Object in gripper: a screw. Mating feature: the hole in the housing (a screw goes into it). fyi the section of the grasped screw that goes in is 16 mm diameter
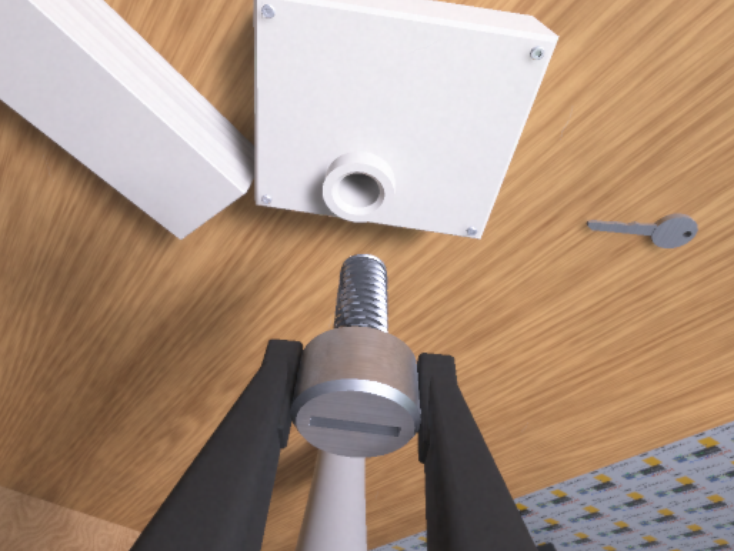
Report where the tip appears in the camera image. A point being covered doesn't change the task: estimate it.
(363, 270)

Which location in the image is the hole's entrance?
(358, 193)

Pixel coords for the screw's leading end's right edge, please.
(385, 272)

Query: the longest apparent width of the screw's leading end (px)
43 px

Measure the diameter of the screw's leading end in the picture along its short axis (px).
32 px

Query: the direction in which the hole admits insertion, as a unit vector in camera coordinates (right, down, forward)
[0.08, -0.54, 0.84]

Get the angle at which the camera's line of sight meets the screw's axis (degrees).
43°

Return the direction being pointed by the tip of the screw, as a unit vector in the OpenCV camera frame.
[0.05, -0.50, 0.87]

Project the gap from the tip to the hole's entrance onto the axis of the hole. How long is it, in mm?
29.5 mm

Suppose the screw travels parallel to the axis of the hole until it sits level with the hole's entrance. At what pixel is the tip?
(369, 215)

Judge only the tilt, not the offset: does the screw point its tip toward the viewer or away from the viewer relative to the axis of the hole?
away

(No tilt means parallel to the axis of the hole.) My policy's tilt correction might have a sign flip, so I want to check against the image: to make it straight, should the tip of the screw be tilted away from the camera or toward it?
The tip should be tilted toward the camera.

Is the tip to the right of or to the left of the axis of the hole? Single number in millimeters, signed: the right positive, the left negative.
+5.2

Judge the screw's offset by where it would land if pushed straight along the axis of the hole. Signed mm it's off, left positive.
-5.2 mm

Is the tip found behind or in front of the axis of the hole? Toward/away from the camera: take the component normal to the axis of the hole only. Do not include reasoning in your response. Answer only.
behind

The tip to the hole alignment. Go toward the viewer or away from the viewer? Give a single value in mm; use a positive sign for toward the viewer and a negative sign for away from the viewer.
+10.1
